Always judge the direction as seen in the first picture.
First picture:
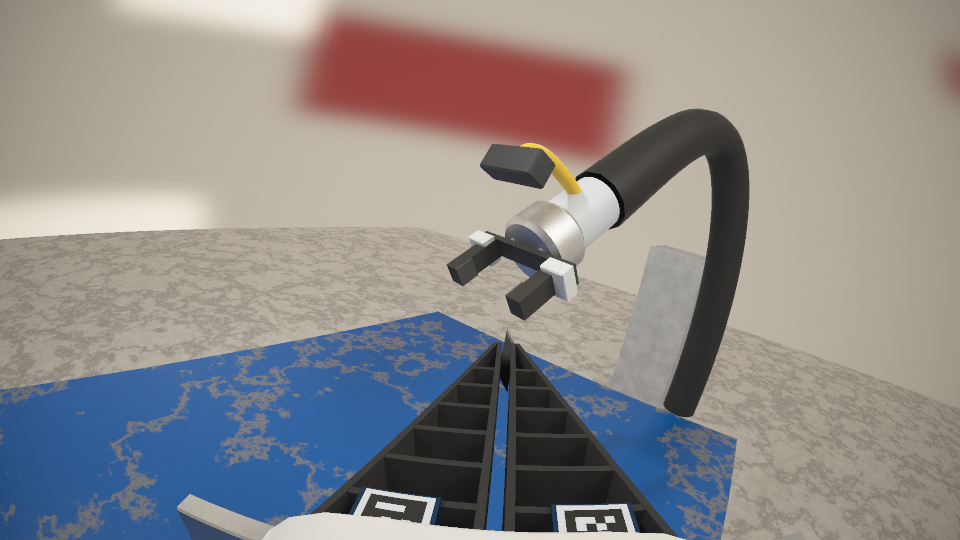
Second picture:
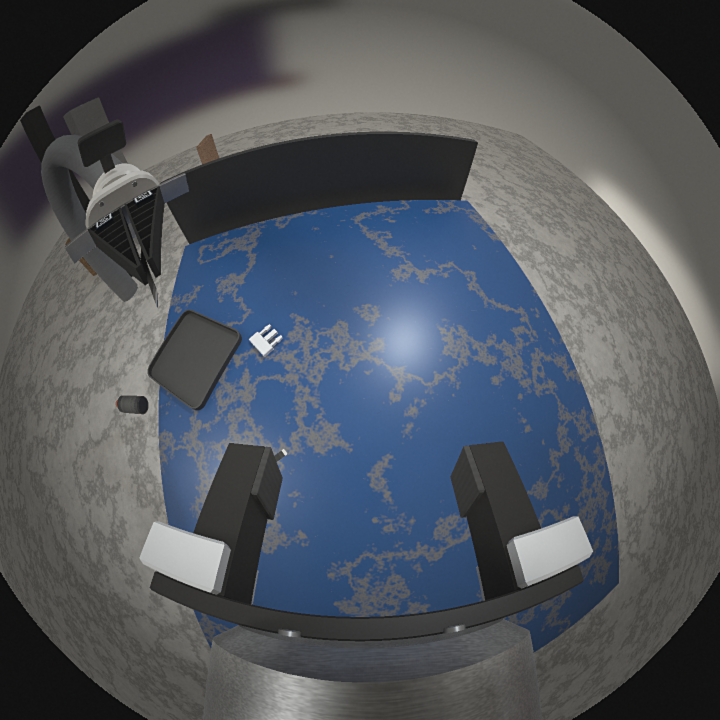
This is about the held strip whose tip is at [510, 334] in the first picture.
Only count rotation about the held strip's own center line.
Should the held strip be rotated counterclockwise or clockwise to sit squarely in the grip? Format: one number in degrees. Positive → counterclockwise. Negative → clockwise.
-28.7
